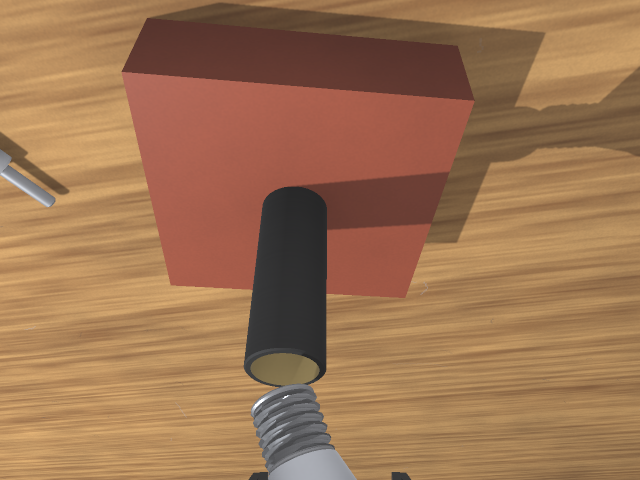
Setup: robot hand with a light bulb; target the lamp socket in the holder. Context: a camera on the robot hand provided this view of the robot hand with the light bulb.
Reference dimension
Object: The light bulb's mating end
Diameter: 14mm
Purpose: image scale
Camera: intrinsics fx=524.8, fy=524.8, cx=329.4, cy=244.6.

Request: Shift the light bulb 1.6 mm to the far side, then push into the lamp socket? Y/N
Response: No. Tilt the light bulb's back end 20.1° left, pivoting on its leading end. Then make that move, and slide it straight in.

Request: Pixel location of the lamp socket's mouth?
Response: (285, 370)

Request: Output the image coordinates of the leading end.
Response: (282, 399)

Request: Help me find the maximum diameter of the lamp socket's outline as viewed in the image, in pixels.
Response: 69 px

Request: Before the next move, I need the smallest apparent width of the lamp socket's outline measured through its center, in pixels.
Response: 32 px

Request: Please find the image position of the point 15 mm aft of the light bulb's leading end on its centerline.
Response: (305, 471)

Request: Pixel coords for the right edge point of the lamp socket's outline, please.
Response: (319, 371)

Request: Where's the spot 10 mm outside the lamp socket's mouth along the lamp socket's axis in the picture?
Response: (282, 414)

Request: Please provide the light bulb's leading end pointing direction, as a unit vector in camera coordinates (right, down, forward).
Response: [-0.34, -0.73, 0.59]

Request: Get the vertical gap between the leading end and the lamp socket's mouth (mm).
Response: 7.5 mm

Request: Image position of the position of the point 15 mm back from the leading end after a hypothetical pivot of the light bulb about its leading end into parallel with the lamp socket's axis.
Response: (277, 476)

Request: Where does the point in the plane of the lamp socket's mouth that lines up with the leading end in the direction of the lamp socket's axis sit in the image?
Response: (284, 366)
